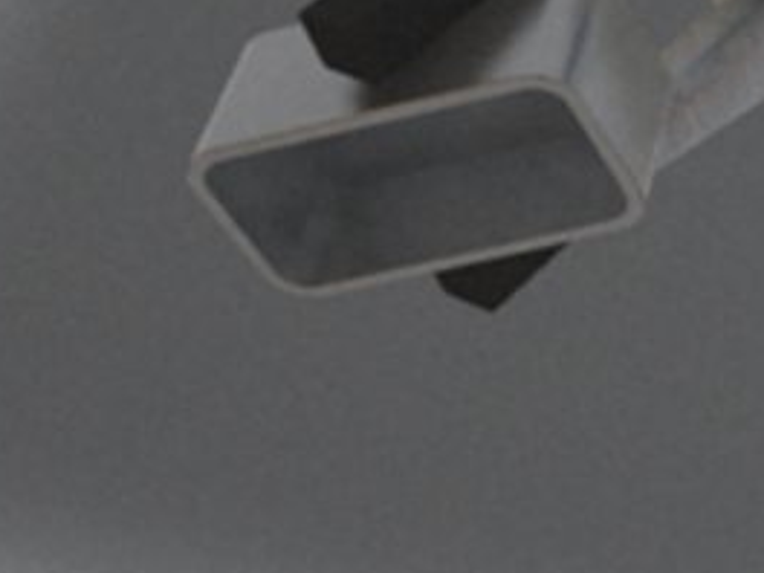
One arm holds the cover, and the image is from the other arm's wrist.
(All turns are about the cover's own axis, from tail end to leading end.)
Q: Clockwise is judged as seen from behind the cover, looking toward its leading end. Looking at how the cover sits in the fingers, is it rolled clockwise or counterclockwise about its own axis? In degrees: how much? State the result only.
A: clockwise, 6°
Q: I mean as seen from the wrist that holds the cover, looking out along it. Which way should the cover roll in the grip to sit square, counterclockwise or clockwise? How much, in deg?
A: counterclockwise, 6°
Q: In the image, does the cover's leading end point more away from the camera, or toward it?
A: toward
